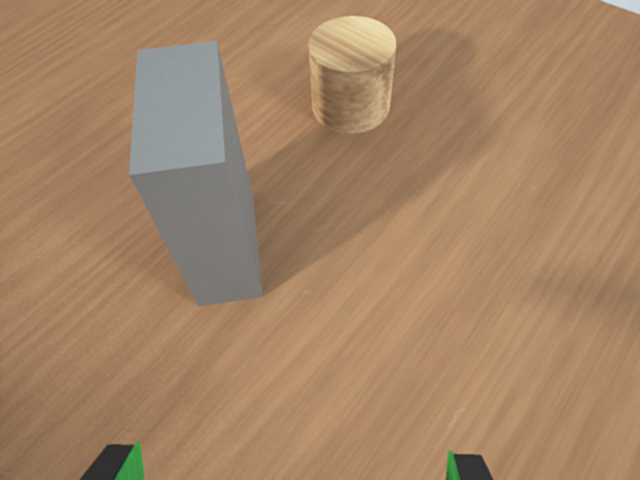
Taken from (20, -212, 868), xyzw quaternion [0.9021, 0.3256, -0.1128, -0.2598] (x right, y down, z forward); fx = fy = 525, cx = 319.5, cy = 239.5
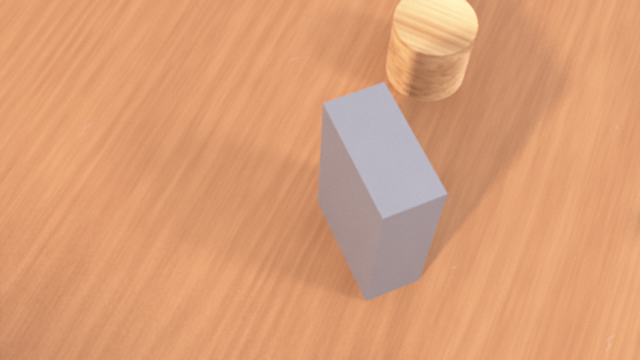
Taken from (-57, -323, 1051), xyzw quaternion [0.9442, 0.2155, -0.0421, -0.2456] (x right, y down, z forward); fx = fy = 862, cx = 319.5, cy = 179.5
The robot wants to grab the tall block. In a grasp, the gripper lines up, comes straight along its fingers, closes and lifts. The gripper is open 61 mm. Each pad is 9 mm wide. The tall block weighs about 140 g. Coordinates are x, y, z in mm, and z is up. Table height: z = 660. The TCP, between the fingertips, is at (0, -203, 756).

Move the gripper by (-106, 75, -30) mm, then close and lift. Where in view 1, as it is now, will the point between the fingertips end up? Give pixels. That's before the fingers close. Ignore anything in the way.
(224, 124)

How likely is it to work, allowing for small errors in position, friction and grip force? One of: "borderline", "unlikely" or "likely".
likely

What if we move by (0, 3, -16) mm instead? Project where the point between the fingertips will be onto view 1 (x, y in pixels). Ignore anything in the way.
(306, 465)

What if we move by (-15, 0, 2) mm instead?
(238, 412)
